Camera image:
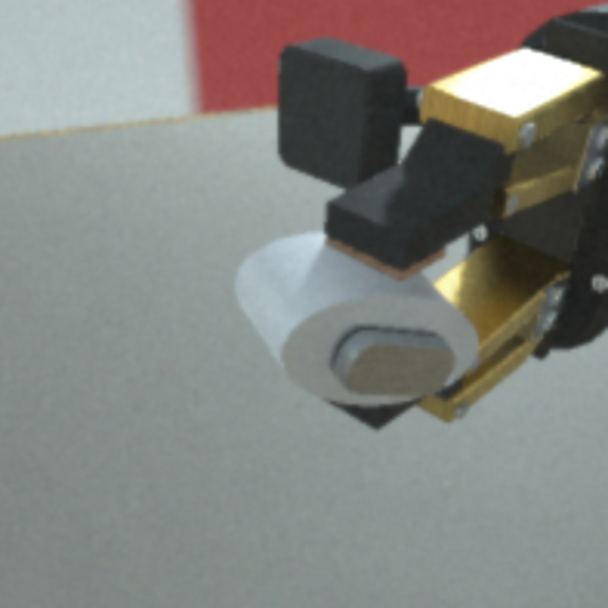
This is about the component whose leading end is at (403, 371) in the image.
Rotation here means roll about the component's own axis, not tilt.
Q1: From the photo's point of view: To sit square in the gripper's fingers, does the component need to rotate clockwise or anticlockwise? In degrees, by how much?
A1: 16.4° anticlockwise
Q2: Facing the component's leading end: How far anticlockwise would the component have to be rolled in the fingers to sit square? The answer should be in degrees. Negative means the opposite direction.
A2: 16.4
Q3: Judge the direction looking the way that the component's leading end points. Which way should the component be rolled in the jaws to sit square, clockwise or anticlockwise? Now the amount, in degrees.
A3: 16.4° clockwise
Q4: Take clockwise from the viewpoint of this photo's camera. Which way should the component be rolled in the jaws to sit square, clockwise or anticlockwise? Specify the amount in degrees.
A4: 16.4° anticlockwise
